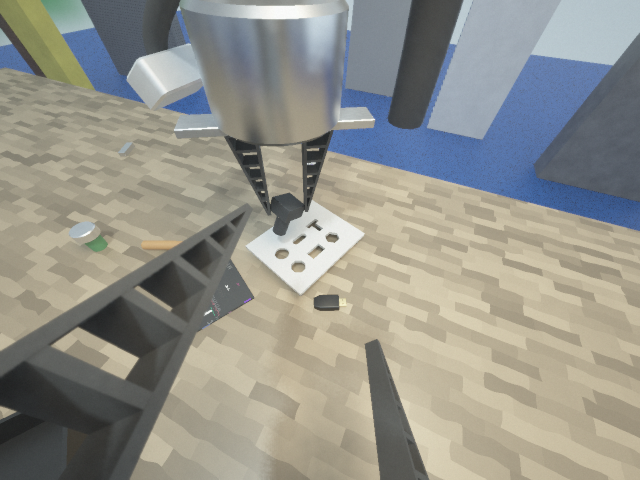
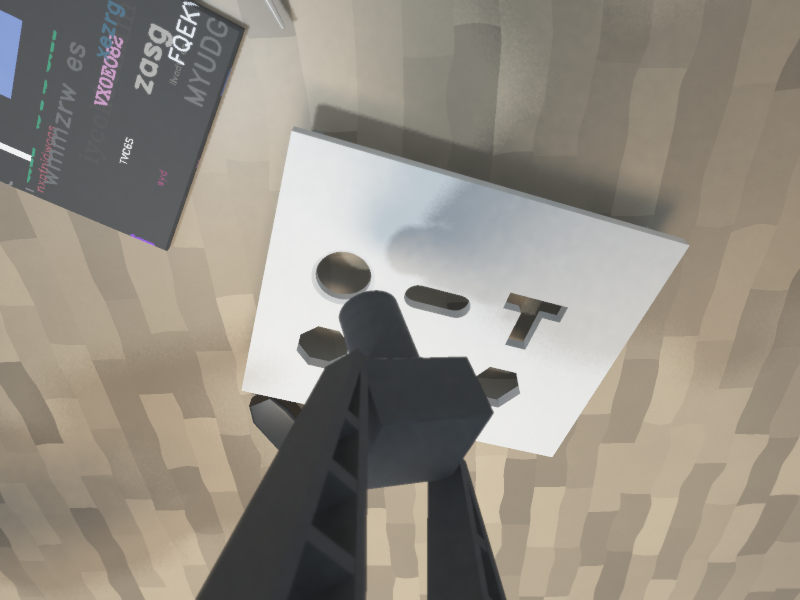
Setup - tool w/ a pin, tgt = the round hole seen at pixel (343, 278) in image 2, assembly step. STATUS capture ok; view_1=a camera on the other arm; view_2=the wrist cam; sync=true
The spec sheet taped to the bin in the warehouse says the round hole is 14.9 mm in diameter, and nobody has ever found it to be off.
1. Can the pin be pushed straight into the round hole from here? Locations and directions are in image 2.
No. Tilt the pin's rear end 19° left and 10° to the near side, pivoting on its tip. Shift the pin 7 mm left and 6 mm to the far side. Then push it straight in.
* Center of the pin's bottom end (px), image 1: (279, 231)
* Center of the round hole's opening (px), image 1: (281, 252)
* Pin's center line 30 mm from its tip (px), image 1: (287, 207)
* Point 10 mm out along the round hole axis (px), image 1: (280, 247)
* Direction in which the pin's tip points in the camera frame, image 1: [-0.35, 0.72, 0.60]
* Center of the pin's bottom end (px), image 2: (368, 312)
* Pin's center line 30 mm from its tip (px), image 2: (408, 422)
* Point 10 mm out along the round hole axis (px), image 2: (339, 298)
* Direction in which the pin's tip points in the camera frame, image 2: [-0.29, -0.69, 0.66]
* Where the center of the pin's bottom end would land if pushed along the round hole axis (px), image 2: (373, 260)
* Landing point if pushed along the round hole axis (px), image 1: (281, 245)
